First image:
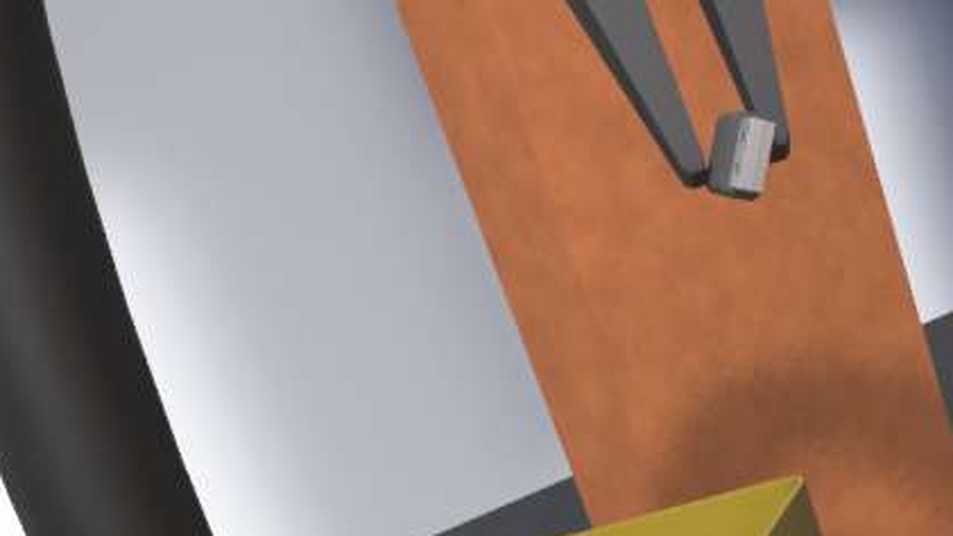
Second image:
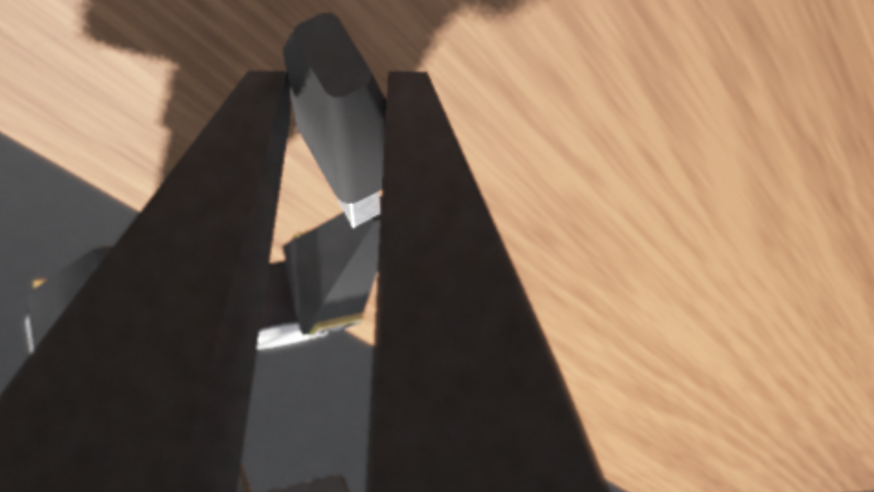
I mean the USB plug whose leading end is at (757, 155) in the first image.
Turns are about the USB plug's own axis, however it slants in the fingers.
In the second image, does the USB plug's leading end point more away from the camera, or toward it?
away
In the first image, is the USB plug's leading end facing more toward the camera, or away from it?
toward
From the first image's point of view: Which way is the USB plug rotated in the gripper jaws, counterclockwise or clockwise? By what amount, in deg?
clockwise, 29°
